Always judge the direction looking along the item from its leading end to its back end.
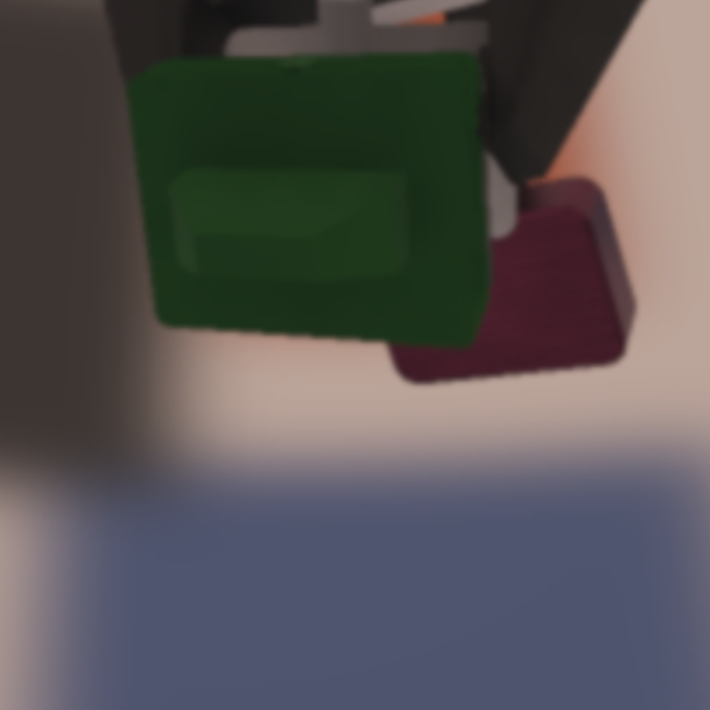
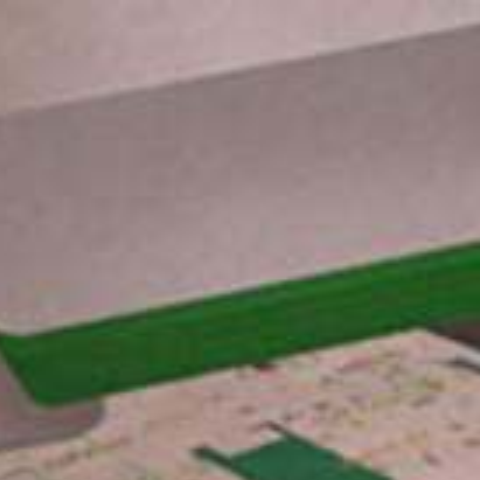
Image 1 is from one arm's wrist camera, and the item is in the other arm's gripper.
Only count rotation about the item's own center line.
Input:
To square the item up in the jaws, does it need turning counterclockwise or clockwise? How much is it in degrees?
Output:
counterclockwise, 14°

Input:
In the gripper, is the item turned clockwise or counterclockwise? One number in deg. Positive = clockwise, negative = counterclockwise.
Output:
14
